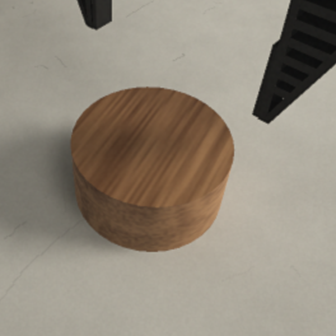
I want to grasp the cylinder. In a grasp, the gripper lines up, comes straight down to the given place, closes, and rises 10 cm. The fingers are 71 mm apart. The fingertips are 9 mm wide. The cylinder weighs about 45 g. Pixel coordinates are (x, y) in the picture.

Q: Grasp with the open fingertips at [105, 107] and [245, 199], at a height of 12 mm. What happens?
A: It's held firmly, and lifts cleanly.
